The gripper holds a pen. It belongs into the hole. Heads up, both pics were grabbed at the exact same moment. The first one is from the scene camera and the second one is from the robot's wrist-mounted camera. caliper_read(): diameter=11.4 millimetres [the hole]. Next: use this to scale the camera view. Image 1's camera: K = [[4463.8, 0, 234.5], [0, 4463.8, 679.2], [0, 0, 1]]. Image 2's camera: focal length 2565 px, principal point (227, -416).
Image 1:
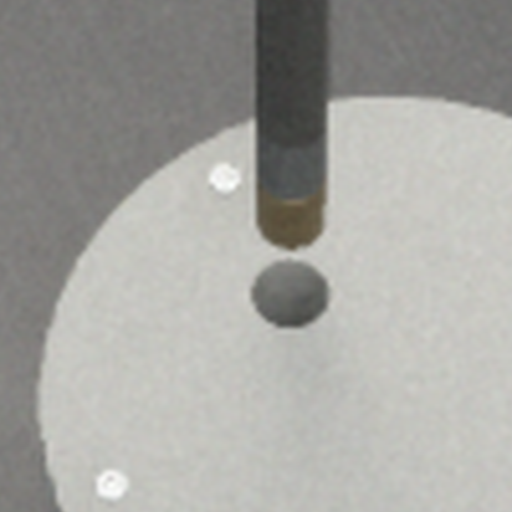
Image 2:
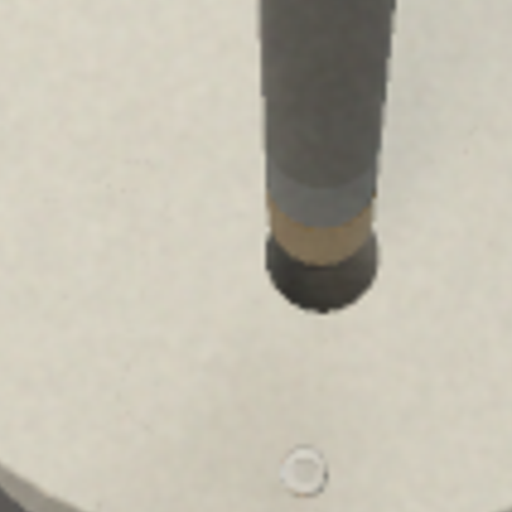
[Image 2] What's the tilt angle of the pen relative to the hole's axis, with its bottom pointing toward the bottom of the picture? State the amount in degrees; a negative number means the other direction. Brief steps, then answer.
Bottom at (320, 213)
50 mm back along its center line: (325, 45)
If it were straight, that would be at (318, 42)
The difference has a component of 2.8 px toward the bottom of the picture
At about 12.86 px/mm, that's 2.8 / 12.86 = 0.2 mm
Its top leans asin(0.2 / 50) = 0° that way
Final answer: 0
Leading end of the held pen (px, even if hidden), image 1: (290, 223)
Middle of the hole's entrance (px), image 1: (290, 294)
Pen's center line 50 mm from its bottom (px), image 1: (292, 24)
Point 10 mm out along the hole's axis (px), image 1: (291, 258)
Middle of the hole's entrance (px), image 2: (321, 254)
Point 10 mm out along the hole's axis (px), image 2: (321, 229)
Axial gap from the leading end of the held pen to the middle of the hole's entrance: 18.6 mm
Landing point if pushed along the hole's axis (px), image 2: (320, 262)
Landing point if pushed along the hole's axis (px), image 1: (288, 290)
